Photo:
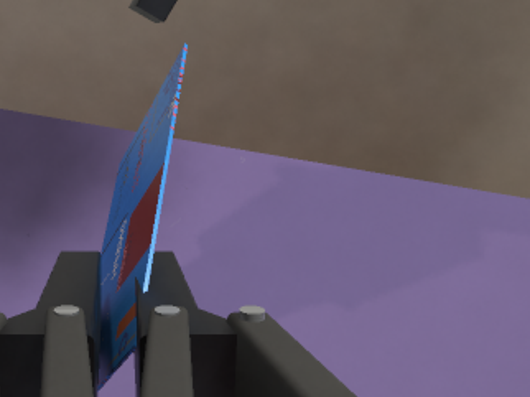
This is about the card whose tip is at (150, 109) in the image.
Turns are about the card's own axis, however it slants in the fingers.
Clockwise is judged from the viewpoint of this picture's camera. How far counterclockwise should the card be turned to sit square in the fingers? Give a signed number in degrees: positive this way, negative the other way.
+18
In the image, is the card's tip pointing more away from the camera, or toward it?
Away
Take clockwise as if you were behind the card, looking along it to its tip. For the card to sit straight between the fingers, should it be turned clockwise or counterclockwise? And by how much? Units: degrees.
18° counterclockwise
